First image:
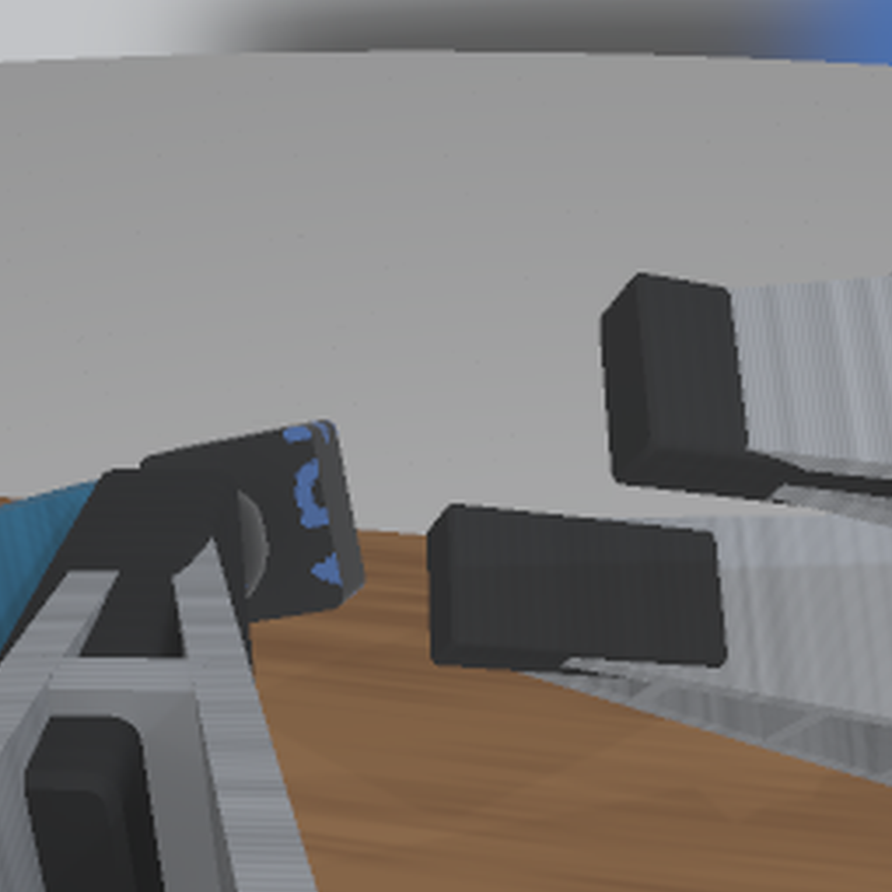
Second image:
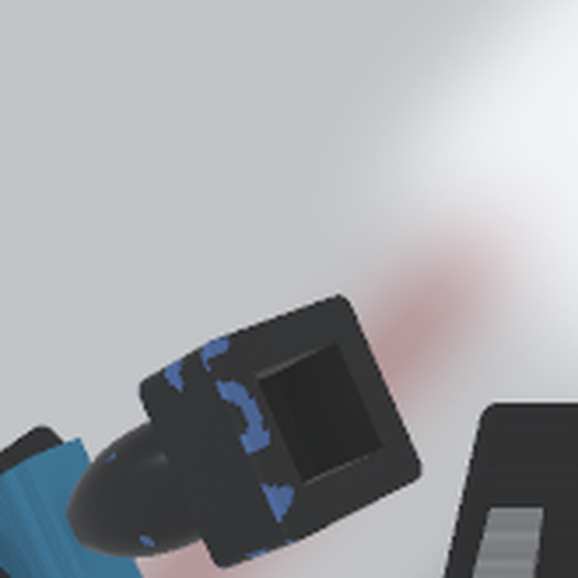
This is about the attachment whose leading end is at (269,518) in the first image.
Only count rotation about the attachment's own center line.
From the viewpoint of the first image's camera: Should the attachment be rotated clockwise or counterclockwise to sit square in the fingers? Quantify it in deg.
Clockwise, 11 degrees
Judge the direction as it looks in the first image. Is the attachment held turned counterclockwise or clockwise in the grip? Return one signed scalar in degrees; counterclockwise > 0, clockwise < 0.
+11
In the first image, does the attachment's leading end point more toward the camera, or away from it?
Away
